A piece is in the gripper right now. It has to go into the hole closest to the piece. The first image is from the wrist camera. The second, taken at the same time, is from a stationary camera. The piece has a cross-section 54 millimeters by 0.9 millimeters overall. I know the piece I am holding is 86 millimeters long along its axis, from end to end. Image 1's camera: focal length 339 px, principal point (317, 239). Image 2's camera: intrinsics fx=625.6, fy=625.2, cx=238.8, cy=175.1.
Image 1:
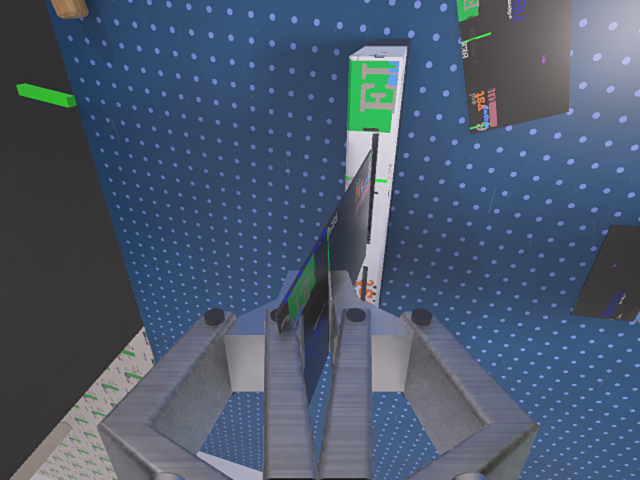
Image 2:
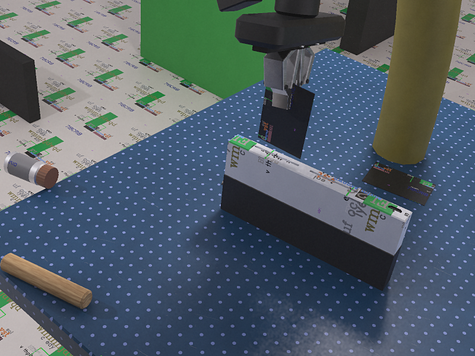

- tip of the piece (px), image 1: (367, 208)
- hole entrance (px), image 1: (370, 194)
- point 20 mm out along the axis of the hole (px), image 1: (365, 215)
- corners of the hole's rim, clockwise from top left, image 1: (372, 133), (378, 133), (369, 245), (364, 244)
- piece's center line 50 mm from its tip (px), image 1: (332, 286)
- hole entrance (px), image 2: (276, 155)
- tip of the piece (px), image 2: (278, 148)
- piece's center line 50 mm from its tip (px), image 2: (285, 111)
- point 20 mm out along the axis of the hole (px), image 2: (278, 140)
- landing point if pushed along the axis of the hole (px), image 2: (277, 155)
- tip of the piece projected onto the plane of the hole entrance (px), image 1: (370, 197)

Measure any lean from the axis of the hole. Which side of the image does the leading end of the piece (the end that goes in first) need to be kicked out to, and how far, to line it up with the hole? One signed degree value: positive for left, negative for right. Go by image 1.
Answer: 5°

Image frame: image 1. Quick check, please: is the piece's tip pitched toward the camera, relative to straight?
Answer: Yes

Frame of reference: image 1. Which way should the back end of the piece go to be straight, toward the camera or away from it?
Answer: Toward the camera, by 5°.

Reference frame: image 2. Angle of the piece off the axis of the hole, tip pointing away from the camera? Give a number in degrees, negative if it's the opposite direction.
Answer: 7

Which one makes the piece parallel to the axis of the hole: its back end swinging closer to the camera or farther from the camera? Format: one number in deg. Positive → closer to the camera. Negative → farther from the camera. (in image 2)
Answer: -7
